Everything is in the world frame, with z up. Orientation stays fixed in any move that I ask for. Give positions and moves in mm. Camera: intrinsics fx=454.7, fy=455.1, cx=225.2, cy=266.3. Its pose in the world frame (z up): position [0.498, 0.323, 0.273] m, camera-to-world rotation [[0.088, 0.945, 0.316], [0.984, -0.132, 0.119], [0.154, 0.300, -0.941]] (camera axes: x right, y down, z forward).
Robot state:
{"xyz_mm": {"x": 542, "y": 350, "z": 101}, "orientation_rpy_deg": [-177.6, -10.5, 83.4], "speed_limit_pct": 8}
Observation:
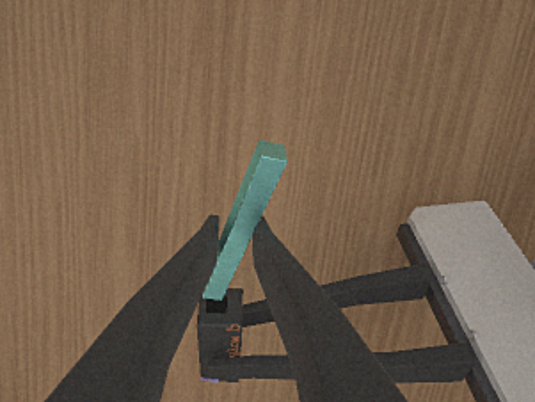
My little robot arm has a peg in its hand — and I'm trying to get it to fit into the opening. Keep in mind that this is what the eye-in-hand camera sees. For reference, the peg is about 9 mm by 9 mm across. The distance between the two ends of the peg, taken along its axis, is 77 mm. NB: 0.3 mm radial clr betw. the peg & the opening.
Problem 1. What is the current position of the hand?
{"x": 542, "y": 350, "z": 101}
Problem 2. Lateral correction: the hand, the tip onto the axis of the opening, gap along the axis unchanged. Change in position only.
{"x": 0, "y": 2, "z": 0}
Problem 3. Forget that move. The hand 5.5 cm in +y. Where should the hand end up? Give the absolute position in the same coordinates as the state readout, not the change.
{"x": 542, "y": 405, "z": 101}
